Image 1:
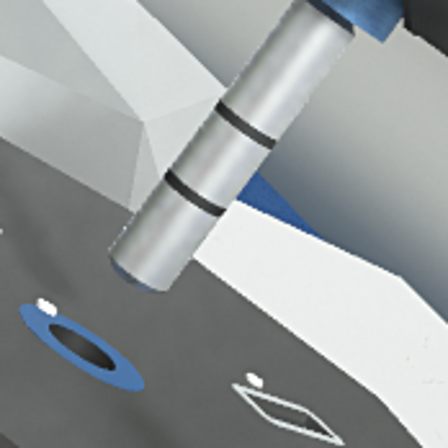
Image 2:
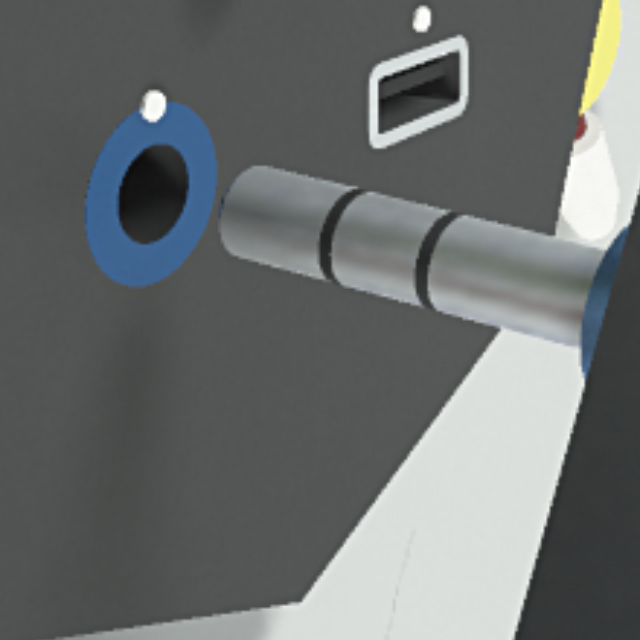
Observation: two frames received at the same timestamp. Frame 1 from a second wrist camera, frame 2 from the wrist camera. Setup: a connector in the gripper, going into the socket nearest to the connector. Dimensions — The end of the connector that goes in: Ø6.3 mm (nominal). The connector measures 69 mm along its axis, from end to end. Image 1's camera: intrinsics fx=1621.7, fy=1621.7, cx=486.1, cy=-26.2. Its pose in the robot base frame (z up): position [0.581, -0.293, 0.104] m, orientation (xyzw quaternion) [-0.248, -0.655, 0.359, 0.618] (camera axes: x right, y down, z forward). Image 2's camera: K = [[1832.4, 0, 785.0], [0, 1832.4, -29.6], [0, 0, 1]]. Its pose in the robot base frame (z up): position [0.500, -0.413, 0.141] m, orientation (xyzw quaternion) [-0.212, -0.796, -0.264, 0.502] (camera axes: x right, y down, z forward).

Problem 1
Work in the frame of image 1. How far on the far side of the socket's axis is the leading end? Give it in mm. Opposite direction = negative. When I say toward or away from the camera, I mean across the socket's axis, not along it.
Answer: 0.2
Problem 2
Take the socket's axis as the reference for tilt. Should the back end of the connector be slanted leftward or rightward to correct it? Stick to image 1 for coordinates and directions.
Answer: It should be slanted leftward.
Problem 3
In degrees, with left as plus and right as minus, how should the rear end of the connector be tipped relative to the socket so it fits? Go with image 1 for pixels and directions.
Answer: +1.8°
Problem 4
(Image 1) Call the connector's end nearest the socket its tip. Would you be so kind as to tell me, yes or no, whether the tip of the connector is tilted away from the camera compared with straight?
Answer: Yes
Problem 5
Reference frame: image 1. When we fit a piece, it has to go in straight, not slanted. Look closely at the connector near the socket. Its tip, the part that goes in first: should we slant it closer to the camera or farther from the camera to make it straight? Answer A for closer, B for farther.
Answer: A
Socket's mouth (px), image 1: (82, 347)
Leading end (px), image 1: (131, 278)
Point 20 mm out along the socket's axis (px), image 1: (212, 159)
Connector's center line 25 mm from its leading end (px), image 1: (299, 51)
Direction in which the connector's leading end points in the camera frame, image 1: [-0.59, 0.80, -0.04]
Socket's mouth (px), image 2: (153, 193)
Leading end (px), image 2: (240, 208)
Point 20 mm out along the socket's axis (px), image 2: (393, 240)
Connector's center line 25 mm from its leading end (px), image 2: (556, 289)
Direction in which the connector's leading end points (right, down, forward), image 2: [-0.91, -0.16, 0.38]
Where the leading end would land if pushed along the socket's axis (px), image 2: (155, 191)
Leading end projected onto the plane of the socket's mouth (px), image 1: (83, 347)
